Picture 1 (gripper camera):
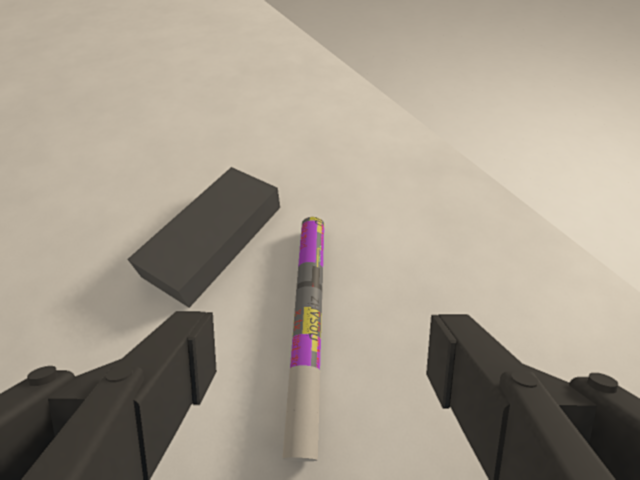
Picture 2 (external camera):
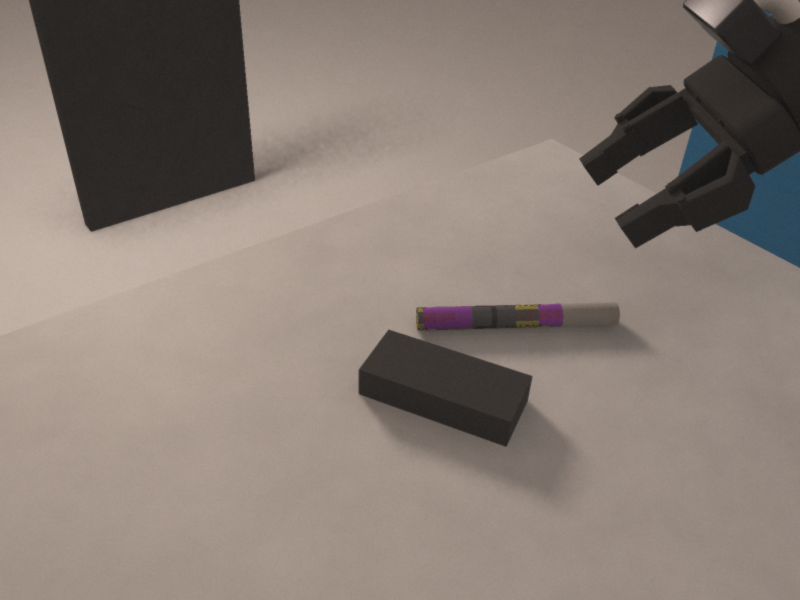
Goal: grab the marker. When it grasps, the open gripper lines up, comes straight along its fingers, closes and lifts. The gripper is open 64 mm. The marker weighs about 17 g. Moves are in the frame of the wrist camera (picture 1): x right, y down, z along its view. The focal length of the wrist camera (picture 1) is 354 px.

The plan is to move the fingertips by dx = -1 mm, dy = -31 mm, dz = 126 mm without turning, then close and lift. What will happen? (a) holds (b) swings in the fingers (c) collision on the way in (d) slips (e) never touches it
a

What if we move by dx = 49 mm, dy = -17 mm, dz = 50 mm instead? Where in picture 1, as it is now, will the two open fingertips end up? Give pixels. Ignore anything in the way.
[360, 271] and [505, 273]

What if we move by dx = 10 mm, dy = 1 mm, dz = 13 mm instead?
[257, 332] and [446, 334]

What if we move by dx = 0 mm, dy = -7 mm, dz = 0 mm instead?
[215, 317] and [427, 320]

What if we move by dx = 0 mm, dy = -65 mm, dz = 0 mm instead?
[215, 125] and [427, 127]
